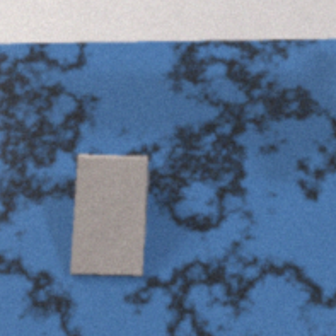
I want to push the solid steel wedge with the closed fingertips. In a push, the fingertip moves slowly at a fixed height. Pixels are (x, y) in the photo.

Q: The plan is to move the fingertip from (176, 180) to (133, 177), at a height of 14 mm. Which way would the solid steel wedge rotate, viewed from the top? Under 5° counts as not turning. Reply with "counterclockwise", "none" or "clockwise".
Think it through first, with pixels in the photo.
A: In the photo, it goes mostly left.
The center of mass is at (111, 204).
The push's line passes above the center of mass.
Pushing left, above the center of mass, turns it counterclockwise.
Answer: counterclockwise
